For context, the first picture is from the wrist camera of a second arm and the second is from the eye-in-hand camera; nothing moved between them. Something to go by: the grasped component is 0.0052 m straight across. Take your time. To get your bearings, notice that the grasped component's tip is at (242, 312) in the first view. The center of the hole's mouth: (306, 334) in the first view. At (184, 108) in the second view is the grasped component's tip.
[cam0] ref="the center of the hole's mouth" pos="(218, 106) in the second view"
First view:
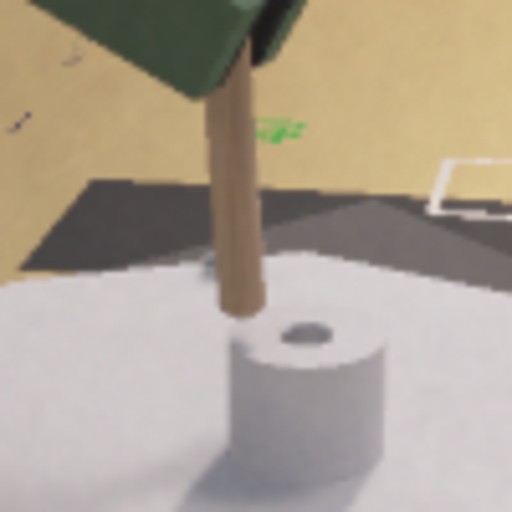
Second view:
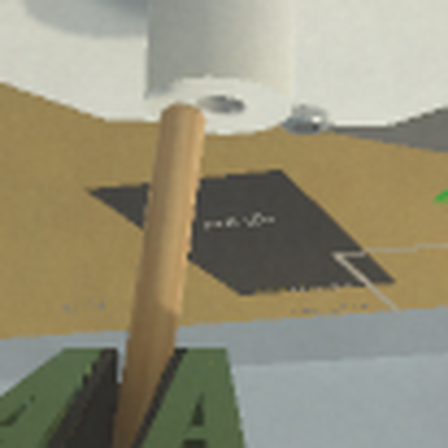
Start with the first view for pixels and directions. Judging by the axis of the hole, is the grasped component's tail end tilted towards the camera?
Yes
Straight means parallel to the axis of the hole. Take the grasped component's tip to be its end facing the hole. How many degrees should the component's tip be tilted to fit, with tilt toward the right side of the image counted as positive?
-3°
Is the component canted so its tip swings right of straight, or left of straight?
Right
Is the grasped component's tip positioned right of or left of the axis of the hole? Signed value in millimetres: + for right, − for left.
-6.8
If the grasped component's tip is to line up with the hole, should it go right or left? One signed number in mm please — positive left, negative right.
-6.8
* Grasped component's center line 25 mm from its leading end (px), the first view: (228, 96)
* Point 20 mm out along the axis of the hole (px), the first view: (305, 158)
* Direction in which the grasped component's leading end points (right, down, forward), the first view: [0.05, 0.90, 0.43]
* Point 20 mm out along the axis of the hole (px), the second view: (213, 271)
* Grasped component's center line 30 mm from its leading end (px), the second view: (147, 369)
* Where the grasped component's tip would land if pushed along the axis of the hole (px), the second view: (185, 86)
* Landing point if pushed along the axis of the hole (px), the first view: (243, 335)
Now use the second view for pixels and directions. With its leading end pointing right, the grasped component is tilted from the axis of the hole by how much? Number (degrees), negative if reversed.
5
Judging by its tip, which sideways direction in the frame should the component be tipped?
Left
